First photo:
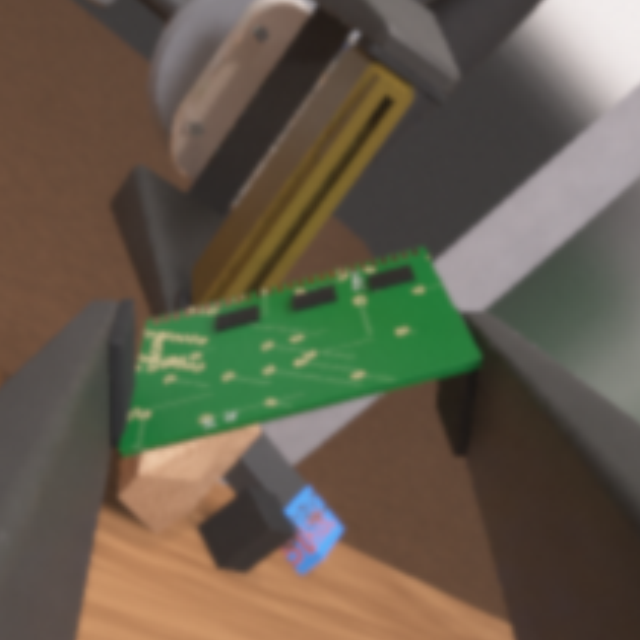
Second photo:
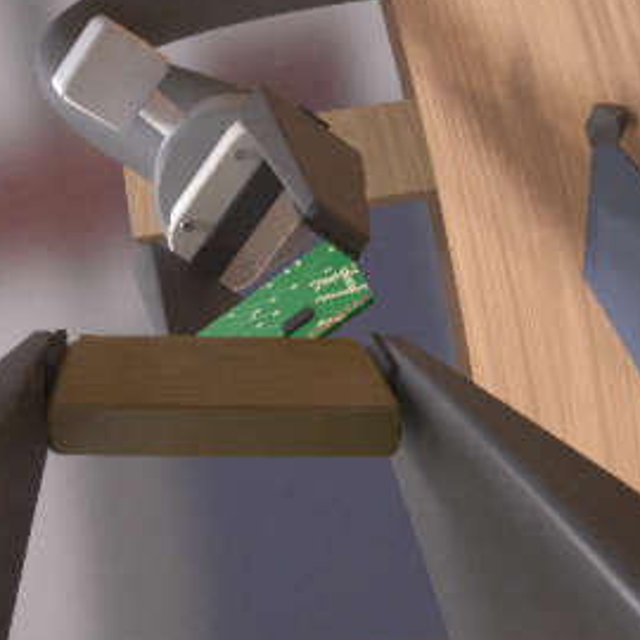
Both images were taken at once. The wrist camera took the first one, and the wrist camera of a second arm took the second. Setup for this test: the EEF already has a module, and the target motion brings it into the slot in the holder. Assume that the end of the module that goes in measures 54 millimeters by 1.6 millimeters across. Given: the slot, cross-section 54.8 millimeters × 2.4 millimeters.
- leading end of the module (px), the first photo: [285, 287]
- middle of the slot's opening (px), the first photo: [304, 217]
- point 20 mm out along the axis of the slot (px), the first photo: [315, 248]
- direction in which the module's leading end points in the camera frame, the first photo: [0.05, -0.35, 0.93]
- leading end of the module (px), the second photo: [274, 370]
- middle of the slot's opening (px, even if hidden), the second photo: [216, 352]
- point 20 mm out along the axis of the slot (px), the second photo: [212, 321]
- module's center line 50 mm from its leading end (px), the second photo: [259, 295]
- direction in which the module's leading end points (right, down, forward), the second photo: [-0.04, 0.37, -0.93]
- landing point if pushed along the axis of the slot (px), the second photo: [274, 372]
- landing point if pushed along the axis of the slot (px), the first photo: [285, 285]

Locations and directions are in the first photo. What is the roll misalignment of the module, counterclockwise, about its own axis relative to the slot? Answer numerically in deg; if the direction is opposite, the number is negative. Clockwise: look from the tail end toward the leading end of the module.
-40

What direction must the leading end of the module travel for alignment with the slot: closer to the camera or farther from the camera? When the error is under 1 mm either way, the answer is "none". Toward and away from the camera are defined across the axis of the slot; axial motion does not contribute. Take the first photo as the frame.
closer

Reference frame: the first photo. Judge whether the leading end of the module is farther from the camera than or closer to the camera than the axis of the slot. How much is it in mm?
farther, 11.8 mm

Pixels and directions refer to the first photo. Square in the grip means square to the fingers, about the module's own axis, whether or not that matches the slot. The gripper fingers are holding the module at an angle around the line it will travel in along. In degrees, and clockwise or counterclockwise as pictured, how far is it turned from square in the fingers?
17 degrees, counterclockwise

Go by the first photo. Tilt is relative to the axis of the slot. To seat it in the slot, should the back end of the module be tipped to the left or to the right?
right

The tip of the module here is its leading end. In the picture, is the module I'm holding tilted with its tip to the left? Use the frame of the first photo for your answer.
No

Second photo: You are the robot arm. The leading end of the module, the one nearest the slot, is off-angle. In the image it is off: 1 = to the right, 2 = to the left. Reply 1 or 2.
2

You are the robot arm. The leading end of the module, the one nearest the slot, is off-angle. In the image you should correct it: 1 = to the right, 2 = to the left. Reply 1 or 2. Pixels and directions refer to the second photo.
1
